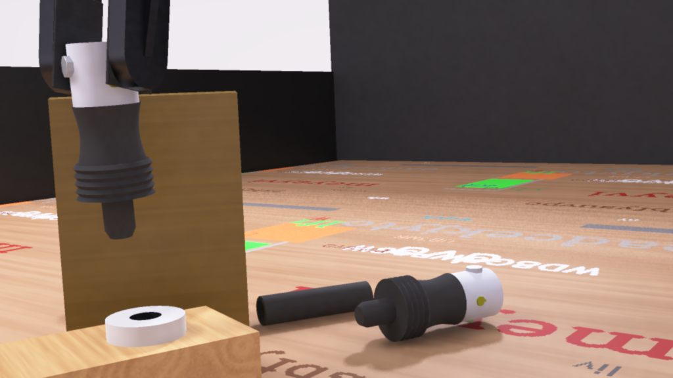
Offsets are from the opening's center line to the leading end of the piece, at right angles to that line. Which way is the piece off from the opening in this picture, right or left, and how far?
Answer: Left, 5 mm

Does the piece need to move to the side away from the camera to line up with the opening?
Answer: No

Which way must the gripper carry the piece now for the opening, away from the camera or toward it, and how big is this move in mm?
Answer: Toward the camera, 3 mm.

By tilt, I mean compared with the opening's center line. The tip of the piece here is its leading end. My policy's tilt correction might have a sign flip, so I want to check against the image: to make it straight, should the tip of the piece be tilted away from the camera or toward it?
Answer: The tip should be tilted toward the camera.

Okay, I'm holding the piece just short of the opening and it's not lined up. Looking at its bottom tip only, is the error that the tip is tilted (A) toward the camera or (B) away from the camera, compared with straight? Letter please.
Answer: B

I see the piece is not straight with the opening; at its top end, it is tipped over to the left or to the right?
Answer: It is tipped to the left.

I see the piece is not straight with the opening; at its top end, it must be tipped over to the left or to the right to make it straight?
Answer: It must be tipped to the right.

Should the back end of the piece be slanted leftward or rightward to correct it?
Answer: It should be slanted rightward.
